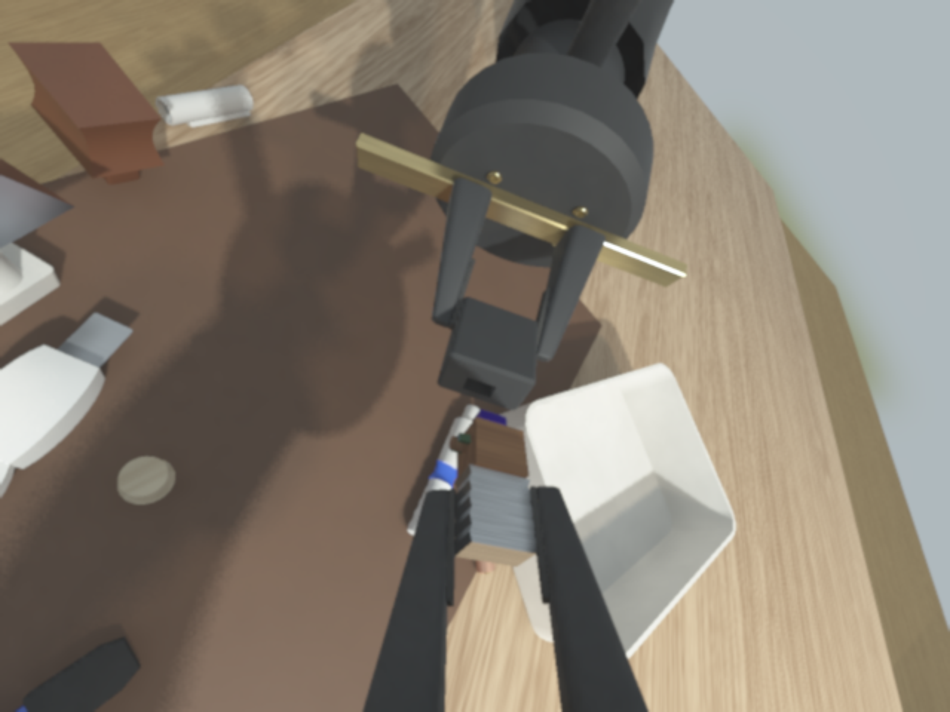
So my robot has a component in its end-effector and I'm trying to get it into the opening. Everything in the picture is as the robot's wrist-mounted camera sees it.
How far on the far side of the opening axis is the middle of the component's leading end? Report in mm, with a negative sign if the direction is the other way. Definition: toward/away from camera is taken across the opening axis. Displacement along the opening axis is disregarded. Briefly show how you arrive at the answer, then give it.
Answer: Leading end at [489, 417], opening at [479, 387]
Gap along the axis ≈ 5.1 mm
Pushed straight in, it lands at [490, 405]
Its miss has a component of 15.3 px further from the camera
Scale that way ≈ 1.99 px/mm
Offset = 15.3 / 1.99 = 7.7 mm
Final answer: 7.7

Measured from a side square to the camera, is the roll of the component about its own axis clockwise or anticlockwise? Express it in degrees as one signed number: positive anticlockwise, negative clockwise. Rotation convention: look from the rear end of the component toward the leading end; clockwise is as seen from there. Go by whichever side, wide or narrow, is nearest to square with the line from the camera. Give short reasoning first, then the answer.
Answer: Across its leading end, its midline runs from [476, 414] to [501, 421]
Square to the camera, that would run from [475, 418] to [503, 417]
So it's rolled about 29° clockwise
Final answer: -29

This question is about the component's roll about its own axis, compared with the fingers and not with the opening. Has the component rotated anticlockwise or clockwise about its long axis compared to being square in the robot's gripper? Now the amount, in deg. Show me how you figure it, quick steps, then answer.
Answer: Across its leading end, its midline runs from [476, 414] to [501, 421]
Square in the fingers, that would run from [475, 418] to [503, 417]
So it's rolled about 28° clockwise
Final answer: 28° clockwise

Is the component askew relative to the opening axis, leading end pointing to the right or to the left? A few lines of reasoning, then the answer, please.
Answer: Leading end at [489, 417]
30 mm back along its center line: [493, 510]
If it were straight, that would be at [475, 511]
The difference has a component of 17.6 px to the right
At about 3.86 px/mm, that's 17.6 / 3.86 = 4.6 mm
Its rear end leans asin(4.6 / 30) = 9° that way, so its leading end points to the left
Final answer: left

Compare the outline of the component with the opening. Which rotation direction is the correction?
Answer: Counterclockwise

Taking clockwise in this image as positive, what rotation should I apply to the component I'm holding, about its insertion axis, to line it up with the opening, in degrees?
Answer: -7°
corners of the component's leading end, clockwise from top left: [480, 409], [505, 416], [497, 426], [472, 418]
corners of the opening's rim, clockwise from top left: [467, 377], [496, 387], [490, 397], [462, 388]
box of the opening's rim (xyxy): [462, 377, 496, 397]
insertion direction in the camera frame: [0.14, -0.70, 0.70]
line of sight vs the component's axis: 52°
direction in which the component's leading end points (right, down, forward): [-0.01, -0.68, 0.73]
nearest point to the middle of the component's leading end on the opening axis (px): [476, 400]
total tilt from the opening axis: 9°
